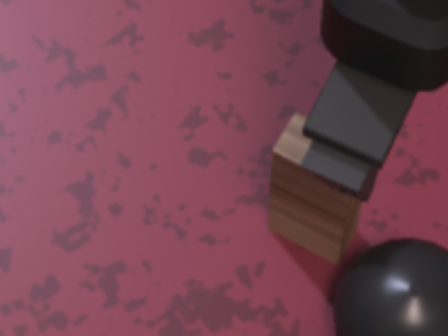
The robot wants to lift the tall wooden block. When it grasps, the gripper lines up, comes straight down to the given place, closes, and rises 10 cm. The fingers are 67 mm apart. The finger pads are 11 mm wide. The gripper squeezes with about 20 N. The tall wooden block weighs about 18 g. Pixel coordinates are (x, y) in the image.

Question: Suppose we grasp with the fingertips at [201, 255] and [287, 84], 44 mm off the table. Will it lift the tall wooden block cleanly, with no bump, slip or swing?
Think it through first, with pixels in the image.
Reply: Way in: clear.
Between the pads: nothing. They close 4 mm to the side of it.
Answer: No.
